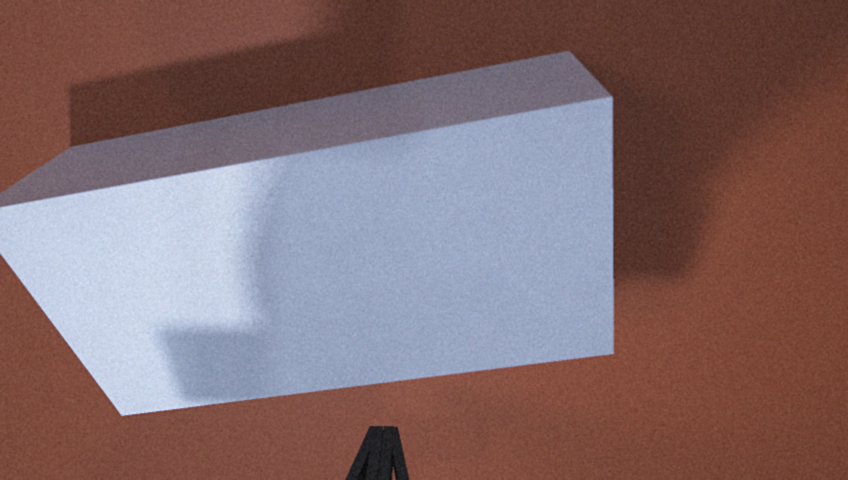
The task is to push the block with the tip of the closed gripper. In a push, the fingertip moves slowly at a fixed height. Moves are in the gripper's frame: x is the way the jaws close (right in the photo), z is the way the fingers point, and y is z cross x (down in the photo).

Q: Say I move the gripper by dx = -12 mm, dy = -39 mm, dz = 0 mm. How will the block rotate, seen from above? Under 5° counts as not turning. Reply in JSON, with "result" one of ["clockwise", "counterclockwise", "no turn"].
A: {"result": "clockwise"}

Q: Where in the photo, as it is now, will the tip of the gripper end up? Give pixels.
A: [310, 291]

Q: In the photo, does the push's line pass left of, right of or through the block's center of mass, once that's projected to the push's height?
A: Left of it
